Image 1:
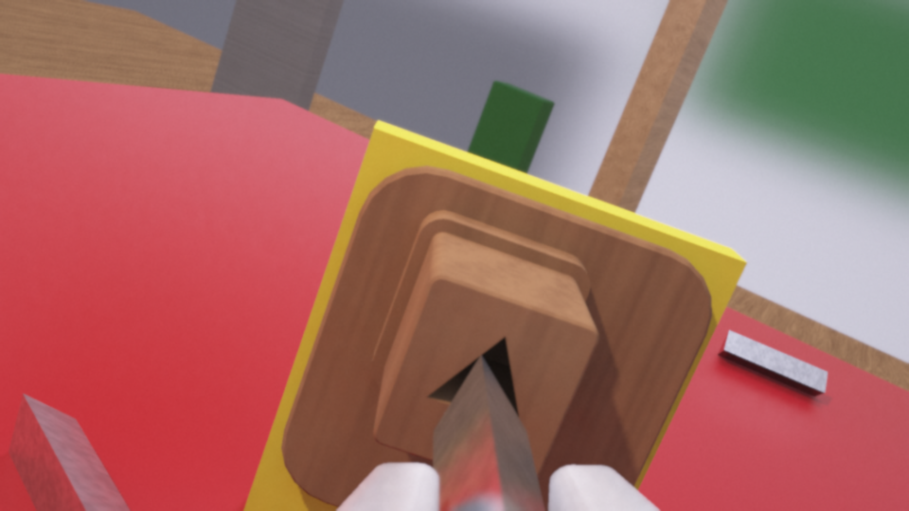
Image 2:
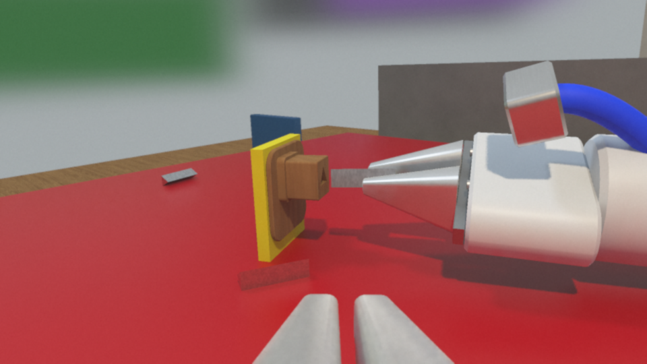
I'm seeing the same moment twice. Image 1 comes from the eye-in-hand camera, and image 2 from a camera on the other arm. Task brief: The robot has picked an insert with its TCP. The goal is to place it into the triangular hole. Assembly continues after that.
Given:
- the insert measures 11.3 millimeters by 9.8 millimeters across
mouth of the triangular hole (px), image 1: [484, 387]
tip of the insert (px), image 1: [480, 405]
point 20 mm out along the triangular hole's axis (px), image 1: [491, 468]
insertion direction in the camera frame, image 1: [0.00, -0.28, 0.96]
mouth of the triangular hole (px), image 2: [323, 177]
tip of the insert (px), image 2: [332, 177]
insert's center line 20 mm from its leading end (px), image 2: [363, 177]
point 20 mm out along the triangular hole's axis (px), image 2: [354, 179]
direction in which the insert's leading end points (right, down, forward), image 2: [-0.95, 0.00, 0.32]
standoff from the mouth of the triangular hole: 6.3 mm
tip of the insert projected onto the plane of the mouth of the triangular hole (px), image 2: [323, 177]
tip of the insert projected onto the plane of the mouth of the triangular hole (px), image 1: [478, 383]

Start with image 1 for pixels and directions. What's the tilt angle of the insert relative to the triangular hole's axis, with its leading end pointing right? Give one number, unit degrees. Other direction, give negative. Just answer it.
-1

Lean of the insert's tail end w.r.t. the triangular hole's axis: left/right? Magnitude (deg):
right, 1°

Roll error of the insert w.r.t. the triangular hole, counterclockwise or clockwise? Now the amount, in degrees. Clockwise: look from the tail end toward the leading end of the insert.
counterclockwise, 20°

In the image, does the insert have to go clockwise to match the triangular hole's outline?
Yes.

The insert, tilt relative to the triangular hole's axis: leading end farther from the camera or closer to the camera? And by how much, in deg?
farther, 3°

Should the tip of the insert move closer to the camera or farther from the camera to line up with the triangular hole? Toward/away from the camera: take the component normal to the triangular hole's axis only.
farther

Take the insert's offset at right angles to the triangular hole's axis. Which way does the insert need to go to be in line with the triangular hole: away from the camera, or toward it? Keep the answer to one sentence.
It needs to go away from the camera.

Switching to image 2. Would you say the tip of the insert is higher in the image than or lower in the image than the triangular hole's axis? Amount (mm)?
higher, 0.1 mm

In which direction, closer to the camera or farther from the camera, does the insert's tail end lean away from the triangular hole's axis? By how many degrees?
closer, 1°
